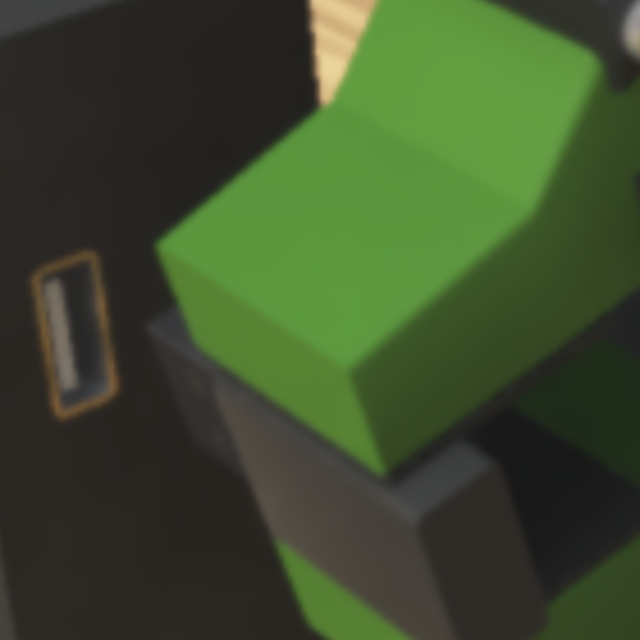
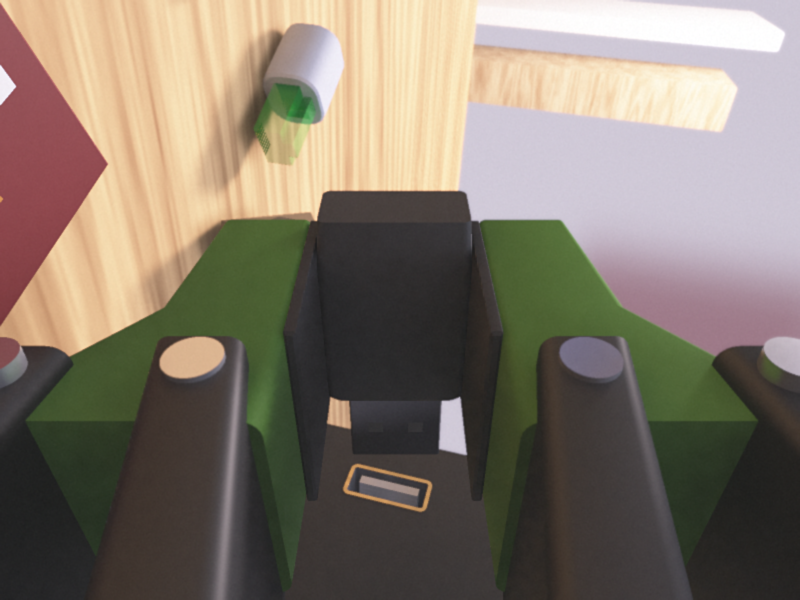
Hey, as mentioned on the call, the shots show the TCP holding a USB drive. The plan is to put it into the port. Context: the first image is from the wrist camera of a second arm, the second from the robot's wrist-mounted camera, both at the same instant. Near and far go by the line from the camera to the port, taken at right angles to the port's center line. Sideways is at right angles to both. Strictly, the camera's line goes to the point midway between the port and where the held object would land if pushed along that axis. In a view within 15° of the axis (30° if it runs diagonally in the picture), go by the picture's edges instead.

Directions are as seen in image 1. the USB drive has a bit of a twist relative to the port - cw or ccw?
ccw

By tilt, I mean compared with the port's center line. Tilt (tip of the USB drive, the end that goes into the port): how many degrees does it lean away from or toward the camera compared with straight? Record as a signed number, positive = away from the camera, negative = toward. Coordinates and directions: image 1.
-1.5°

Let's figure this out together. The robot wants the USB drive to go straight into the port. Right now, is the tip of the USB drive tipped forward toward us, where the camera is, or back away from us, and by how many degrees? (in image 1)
Forward toward us, 1.5 degrees.

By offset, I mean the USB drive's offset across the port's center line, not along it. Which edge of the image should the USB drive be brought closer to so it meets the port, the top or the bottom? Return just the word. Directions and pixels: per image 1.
bottom

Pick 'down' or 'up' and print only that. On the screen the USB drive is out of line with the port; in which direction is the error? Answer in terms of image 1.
up

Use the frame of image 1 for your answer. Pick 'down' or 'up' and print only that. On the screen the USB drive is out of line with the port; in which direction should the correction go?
down
